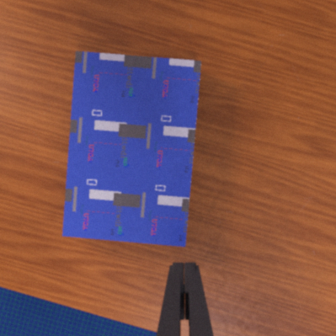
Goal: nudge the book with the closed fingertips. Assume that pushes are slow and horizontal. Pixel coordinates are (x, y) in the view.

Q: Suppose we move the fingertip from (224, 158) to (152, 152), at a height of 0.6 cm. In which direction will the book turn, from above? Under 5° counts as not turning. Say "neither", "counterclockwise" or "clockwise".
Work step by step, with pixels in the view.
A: In the view, it goes mostly left.
The center of mass is at (132, 151).
The push's line passes through the center of mass.
Pushing left, through the center of mass, slides it with almost no turn.
Answer: neither
